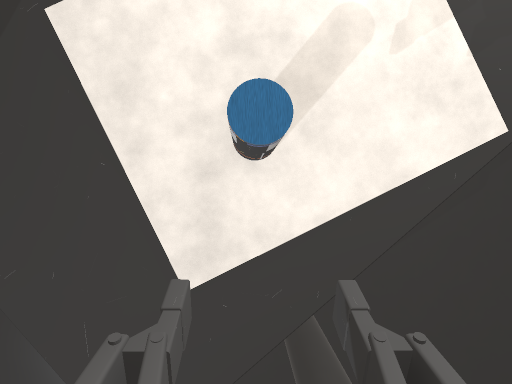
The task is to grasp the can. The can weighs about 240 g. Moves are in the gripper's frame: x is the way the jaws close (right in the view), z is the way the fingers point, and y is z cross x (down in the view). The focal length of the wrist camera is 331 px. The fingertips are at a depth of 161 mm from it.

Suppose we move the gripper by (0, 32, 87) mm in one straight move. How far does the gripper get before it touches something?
All the way

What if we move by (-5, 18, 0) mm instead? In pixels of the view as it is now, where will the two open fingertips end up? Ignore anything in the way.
(181, 329) and (319, 329)

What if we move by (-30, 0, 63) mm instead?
(159, 237) and (265, 238)

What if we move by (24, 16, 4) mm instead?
(240, 320) and (374, 320)

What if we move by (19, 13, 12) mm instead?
(231, 306) and (361, 306)
